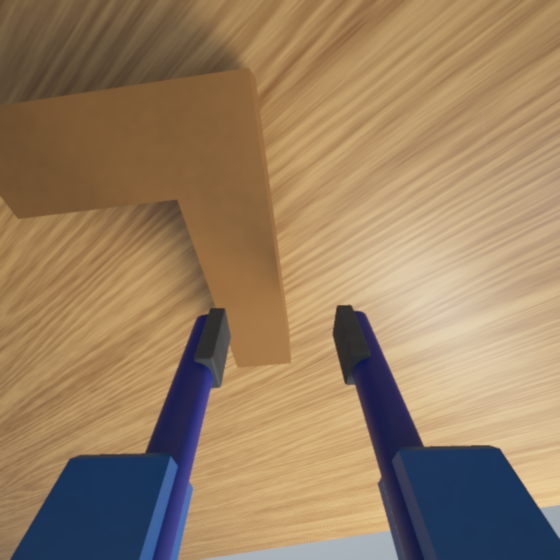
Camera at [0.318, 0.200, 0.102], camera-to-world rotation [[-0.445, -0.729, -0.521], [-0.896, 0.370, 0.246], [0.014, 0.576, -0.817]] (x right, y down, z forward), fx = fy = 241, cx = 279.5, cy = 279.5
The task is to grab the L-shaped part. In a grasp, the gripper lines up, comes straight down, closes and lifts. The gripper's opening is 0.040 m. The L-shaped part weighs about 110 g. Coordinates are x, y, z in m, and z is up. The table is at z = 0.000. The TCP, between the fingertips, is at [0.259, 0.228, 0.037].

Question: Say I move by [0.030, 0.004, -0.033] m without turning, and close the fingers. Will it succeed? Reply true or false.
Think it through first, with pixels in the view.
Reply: Open fingertips: [193, 227] and [286, 225]
Their height above the table: 0.004 m
Way in: clear.
The fingers overlap it by 0.020 m from their tips.
Width at the pads: 0.029 m
Once gripped, the pads press on it about 5° from head-on.
Weight: about 110 g
Center of mass: [204, 230], 0.013 m horizontally from the middle of where it's gripped
The pads can hold that.
Answer: true
